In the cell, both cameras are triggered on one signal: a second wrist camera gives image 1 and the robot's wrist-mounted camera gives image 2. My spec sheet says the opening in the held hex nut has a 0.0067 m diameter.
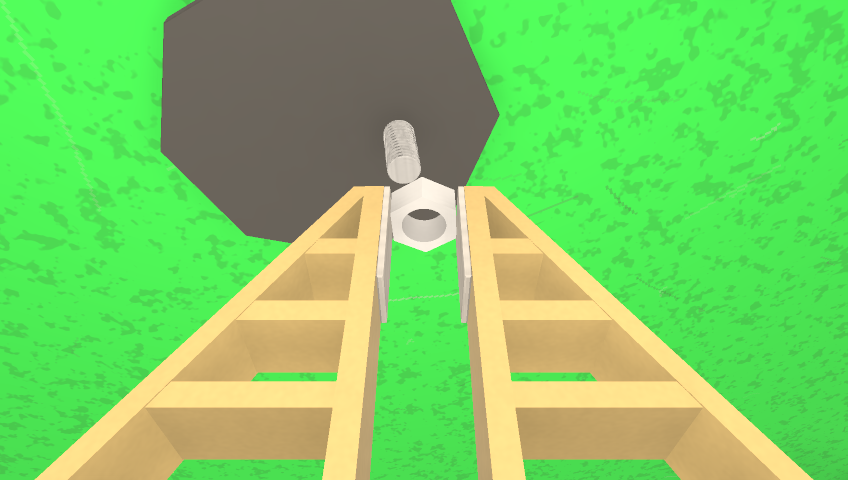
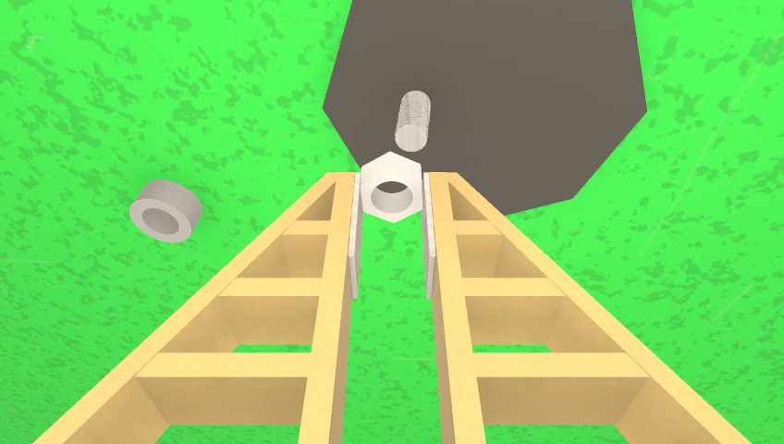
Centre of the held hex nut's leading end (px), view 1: (424, 204)
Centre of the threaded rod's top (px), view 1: (404, 170)
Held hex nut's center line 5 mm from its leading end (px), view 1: (424, 225)
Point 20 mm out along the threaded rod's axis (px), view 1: (416, 250)
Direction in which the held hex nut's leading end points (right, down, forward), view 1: [0.00, -0.69, 0.73]
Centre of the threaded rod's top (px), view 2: (410, 139)
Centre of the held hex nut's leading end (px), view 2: (391, 177)
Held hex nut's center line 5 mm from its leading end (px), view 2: (391, 197)
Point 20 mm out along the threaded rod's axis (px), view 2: (399, 215)
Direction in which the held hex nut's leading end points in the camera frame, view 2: [0.00, -0.69, 0.73]
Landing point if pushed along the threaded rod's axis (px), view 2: (398, 141)
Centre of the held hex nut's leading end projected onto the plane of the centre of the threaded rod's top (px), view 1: (417, 166)

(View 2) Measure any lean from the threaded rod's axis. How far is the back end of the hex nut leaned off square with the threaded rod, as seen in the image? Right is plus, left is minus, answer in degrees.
6°

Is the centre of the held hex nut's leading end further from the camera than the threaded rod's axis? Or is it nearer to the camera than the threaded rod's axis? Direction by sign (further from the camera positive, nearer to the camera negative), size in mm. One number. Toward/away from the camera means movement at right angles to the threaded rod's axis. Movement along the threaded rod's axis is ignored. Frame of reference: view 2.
0.9

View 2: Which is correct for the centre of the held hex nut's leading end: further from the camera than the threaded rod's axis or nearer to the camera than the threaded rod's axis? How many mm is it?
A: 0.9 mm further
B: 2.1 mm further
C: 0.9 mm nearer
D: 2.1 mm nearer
A
